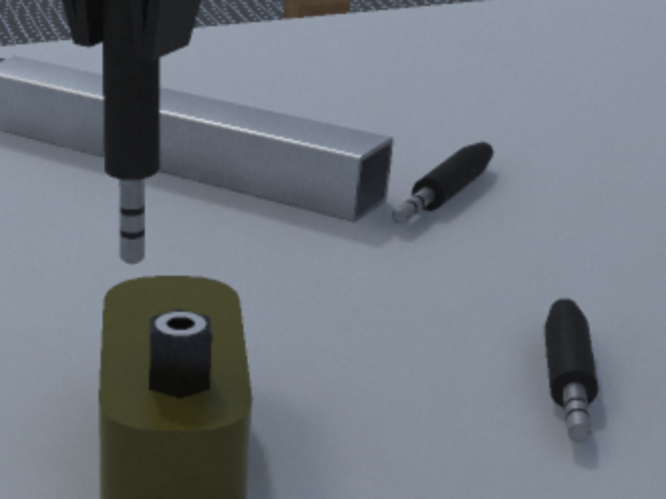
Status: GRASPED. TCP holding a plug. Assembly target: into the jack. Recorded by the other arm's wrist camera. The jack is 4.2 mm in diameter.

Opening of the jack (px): (180, 323)
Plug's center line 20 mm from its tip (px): (131, 126)
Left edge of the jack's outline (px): (166, 323)
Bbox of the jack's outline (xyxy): [166, 317, 195, 330]
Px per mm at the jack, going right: 6.9
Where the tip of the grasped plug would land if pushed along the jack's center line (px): (132, 329)
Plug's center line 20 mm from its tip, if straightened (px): (132, 123)
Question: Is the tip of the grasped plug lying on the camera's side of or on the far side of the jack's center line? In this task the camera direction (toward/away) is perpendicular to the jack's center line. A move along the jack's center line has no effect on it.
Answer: Camera's side
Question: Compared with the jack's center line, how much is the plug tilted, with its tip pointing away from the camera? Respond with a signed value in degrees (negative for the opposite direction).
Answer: 3
